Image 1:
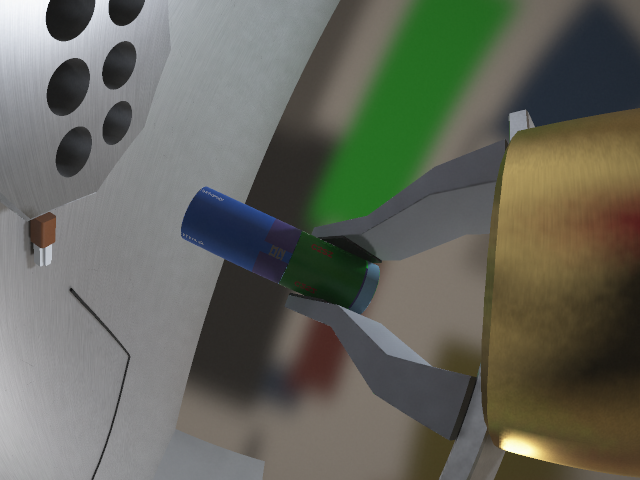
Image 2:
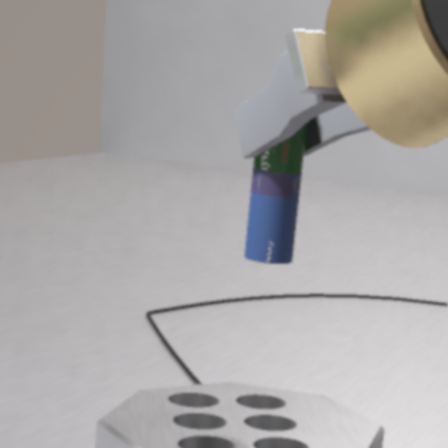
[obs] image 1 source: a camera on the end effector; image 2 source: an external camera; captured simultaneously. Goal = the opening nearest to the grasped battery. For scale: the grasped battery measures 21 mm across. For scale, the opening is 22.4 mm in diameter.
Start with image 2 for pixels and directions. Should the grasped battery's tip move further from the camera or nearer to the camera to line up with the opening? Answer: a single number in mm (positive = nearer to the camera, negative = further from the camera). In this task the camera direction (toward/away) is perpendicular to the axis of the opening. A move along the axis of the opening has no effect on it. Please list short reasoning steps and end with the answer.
Image 2: tip at [268, 260], opening at [261, 401]
Image 1: tip at [194, 212], opening at [74, 152]
Let g be the gap along the axis, d the offset away from image 2's camera, and s the offset to the right in image 2
s ≈ -1.8 mm
In image 2 it looks 61.2 mm out along the axis: 0.96 g + 0.29 d = 61.2
In image 1 it looks 2.2 mm across the axis (down is positive): 0.8 d + 0.6 s = 2.2
Solving: g = 62.5 mm, d = 4.1 mm
So: +4.1
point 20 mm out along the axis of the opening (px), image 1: [105, 166]
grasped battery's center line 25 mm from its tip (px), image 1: [255, 241]
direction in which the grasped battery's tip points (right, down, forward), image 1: [-0.90, -0.42, -0.10]
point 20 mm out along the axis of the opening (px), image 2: [264, 358]
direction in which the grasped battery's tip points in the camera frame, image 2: [-0.12, 0.97, 0.21]
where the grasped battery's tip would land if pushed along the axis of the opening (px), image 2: [257, 398]
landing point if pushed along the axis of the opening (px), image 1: [77, 159]
